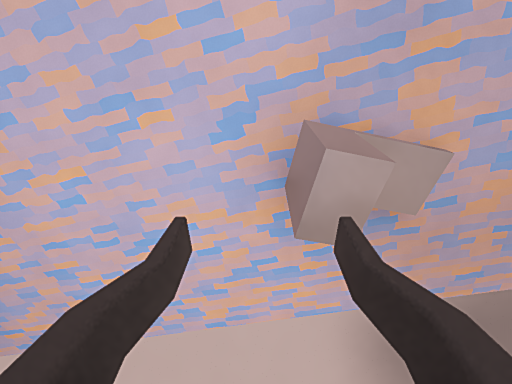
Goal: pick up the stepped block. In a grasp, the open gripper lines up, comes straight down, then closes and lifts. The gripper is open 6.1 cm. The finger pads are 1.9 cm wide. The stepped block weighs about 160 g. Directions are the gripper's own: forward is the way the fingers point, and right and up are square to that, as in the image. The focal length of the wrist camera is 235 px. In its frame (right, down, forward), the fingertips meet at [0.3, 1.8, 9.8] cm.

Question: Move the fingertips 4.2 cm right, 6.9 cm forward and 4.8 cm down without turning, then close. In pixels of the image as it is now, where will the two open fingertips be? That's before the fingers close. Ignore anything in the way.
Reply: [276, 227] and [357, 227]

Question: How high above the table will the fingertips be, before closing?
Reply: 3.1 cm

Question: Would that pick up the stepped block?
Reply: No.

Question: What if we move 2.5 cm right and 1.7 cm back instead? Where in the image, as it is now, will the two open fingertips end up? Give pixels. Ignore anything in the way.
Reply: [246, 265] and [421, 266]

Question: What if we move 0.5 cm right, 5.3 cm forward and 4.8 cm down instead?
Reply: [226, 241] and [312, 241]

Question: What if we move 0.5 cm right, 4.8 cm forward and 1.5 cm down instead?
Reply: [221, 204] and [318, 204]

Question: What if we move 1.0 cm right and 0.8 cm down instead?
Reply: [216, 249] and [357, 250]

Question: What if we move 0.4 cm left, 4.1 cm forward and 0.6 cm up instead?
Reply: [200, 179] and [310, 179]

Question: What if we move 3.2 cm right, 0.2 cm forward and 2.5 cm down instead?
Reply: [266, 273] and [396, 274]

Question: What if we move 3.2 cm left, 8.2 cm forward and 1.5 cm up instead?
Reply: [173, 144] and [260, 143]

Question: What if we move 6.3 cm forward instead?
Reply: [215, 173] and [309, 173]
